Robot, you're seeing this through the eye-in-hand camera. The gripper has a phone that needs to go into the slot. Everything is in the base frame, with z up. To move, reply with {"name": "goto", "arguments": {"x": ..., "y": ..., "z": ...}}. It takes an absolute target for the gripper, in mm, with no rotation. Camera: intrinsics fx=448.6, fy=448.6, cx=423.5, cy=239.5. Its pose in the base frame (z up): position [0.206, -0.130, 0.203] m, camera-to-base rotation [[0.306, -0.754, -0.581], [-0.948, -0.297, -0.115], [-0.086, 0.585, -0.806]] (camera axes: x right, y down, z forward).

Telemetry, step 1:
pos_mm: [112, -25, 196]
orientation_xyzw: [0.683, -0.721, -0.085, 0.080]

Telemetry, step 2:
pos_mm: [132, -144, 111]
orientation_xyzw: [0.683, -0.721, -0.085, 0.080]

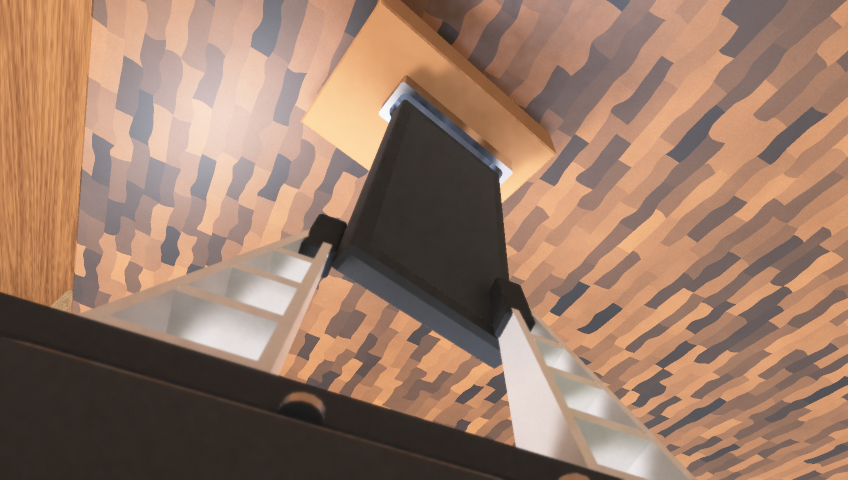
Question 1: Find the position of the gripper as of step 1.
[112, -25, 196]
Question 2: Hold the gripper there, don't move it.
{"name": "goto", "arguments": {"x": 132, "y": -144, "z": 111}}
